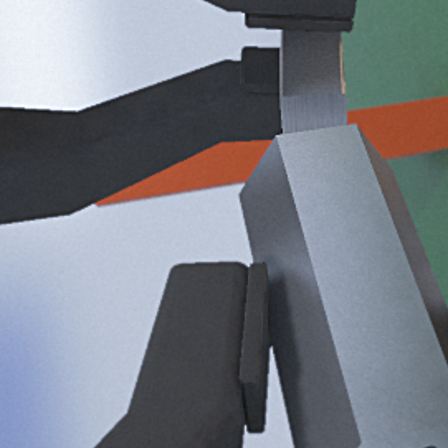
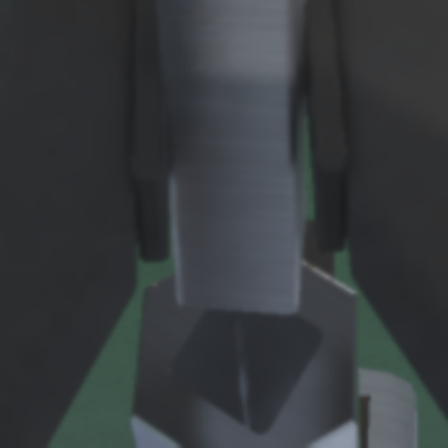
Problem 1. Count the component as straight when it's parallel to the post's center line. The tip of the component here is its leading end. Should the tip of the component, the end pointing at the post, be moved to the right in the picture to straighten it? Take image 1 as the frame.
Yes
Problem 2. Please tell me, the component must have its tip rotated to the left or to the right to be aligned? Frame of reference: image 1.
To the right.
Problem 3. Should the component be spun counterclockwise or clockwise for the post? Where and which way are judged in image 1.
Clockwise
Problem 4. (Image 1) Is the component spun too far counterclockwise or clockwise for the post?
Counterclockwise
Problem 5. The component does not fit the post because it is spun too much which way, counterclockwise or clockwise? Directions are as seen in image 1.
counterclockwise
